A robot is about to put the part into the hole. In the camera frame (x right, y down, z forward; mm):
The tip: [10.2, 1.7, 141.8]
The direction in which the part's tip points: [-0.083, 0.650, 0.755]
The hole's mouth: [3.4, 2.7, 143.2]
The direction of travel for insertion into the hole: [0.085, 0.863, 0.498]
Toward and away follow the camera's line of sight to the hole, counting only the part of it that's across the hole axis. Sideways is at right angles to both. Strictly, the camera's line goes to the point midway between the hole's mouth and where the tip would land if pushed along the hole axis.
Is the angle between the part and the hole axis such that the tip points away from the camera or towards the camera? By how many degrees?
19° away
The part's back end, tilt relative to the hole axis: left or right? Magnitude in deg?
9° right
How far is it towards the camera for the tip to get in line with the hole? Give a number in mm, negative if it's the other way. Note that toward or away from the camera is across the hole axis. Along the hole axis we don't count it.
-0.7
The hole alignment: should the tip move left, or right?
left
